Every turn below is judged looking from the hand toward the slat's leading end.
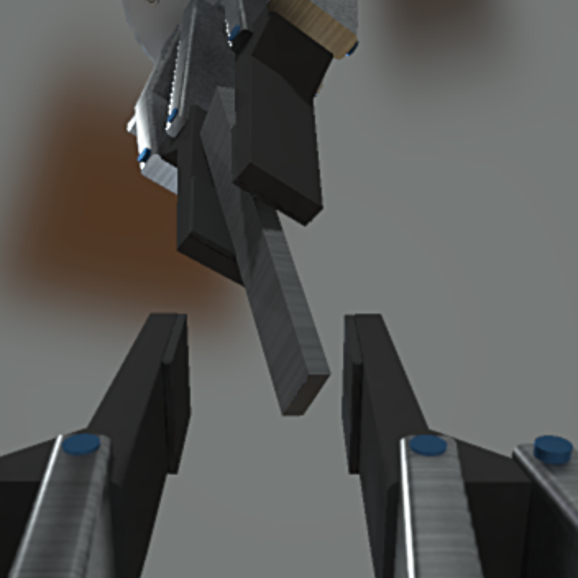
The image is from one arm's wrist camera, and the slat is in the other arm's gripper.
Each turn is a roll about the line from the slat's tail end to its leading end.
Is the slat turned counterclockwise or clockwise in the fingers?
Clockwise
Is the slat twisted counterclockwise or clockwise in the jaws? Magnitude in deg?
18 deg clockwise
